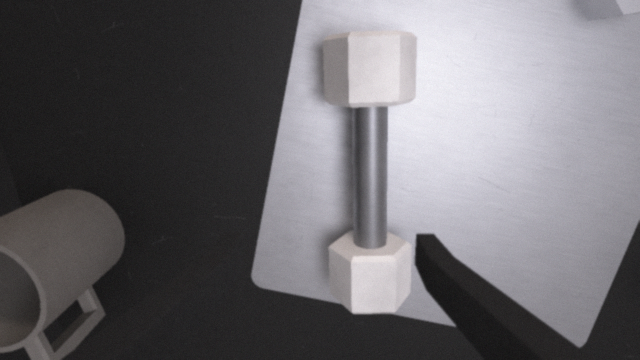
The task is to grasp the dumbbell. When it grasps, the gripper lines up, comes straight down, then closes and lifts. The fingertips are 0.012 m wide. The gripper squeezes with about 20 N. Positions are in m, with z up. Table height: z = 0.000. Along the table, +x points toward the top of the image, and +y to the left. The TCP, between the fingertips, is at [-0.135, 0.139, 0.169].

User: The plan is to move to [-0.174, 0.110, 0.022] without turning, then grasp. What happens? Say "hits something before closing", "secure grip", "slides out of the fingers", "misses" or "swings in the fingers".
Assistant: swings in the fingers

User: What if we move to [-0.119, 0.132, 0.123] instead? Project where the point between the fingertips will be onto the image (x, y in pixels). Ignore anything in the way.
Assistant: [343, 178]

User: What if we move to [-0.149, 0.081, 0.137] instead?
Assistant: [458, 251]
